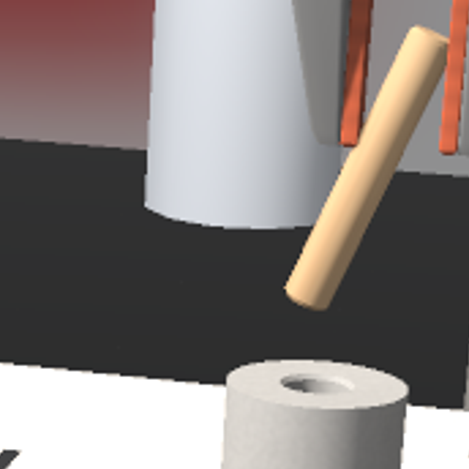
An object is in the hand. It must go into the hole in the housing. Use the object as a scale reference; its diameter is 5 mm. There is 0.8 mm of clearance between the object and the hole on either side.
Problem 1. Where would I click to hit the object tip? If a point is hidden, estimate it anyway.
[304, 301]
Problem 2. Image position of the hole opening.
[317, 383]
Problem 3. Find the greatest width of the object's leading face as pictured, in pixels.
37 px
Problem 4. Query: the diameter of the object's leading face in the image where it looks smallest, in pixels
9 px
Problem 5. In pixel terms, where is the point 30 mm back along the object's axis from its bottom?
[430, 42]
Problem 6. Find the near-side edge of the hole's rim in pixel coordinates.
[316, 392]
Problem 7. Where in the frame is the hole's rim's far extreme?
[317, 375]
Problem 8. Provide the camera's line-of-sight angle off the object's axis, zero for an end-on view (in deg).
75.5°
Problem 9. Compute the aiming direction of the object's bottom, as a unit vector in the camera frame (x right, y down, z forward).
[-0.39, 0.83, 0.40]
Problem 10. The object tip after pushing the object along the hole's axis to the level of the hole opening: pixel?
[301, 348]
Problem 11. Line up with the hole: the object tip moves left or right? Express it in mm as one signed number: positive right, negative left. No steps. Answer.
1.9
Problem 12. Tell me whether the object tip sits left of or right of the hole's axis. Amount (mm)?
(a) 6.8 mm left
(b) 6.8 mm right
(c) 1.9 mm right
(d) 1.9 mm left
d
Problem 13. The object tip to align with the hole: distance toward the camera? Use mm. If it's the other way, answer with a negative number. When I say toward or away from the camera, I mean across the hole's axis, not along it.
14.0
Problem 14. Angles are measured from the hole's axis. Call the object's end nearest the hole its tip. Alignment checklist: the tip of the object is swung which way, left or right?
left
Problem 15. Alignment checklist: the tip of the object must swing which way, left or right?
right
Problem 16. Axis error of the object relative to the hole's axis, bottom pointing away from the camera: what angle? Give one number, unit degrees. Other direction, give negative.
2.2
